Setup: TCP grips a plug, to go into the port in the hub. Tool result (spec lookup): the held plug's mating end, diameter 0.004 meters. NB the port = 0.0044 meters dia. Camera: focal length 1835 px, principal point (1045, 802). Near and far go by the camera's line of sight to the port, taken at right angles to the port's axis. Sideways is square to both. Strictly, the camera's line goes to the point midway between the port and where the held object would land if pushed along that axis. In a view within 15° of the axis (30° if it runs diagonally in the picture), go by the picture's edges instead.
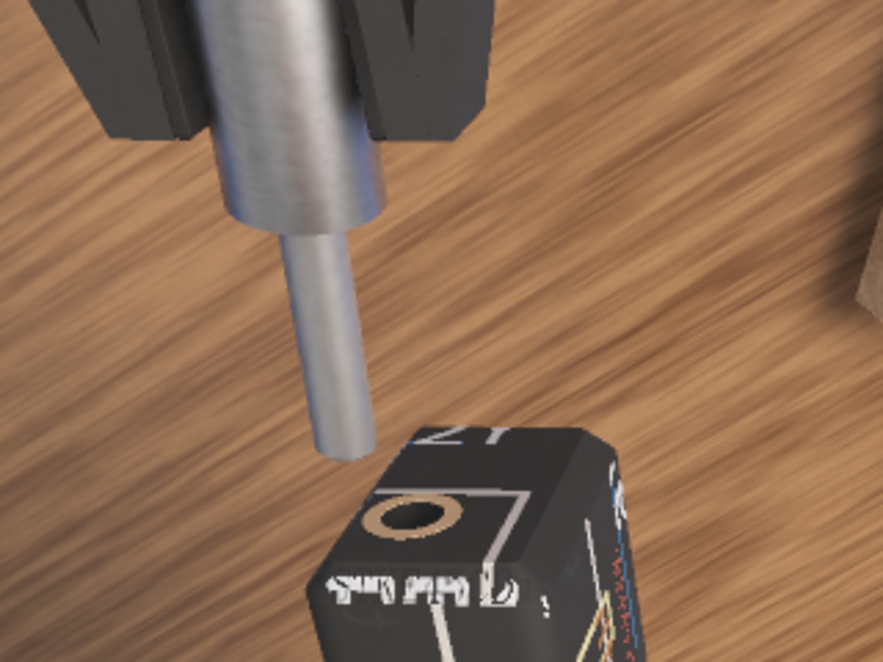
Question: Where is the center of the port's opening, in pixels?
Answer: (412, 516)

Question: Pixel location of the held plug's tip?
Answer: (347, 450)

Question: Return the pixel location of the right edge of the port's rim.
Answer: (444, 510)

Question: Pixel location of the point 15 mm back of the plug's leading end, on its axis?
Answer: (314, 244)

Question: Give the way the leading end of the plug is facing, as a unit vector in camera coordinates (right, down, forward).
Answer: [-0.12, 0.72, 0.68]

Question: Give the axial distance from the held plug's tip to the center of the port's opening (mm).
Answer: 5.5

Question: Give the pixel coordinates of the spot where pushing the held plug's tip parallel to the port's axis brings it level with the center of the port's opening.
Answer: (364, 524)

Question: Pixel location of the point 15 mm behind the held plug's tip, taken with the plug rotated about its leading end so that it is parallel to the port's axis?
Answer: (294, 231)

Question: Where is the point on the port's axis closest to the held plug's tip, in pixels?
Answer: (396, 443)

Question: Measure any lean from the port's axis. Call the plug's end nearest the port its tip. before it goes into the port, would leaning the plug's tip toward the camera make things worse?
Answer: no

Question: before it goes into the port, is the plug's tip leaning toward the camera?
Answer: no

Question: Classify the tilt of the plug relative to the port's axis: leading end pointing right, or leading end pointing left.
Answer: left

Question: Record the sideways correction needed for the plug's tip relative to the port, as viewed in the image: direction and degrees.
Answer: Right, 4°

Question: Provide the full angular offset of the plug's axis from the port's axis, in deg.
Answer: 10

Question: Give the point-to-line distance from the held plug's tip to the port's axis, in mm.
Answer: 3.2
